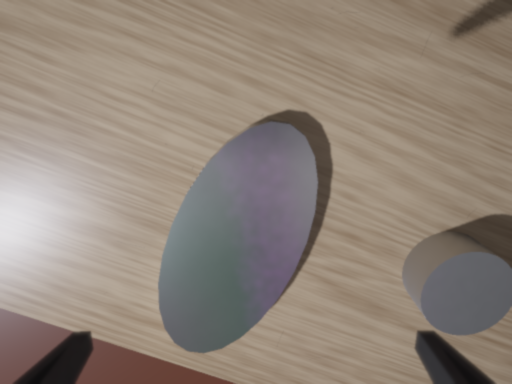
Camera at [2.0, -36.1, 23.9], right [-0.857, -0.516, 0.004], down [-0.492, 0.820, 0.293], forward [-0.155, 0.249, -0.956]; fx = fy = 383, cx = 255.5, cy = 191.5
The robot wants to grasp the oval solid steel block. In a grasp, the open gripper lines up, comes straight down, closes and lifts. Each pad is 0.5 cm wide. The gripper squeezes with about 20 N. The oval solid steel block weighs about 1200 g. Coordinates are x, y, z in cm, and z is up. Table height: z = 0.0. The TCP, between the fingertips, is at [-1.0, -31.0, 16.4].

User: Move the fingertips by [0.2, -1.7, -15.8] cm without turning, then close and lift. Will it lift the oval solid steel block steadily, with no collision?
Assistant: No.

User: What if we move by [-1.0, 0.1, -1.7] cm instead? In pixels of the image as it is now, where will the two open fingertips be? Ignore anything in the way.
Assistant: [149, 318] and [419, 318]

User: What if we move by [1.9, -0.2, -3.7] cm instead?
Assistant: [85, 231] and [323, 231]

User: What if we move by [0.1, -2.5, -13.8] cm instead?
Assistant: [209, 143] and [343, 143]

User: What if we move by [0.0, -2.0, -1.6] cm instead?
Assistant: [148, 243] and [438, 243]
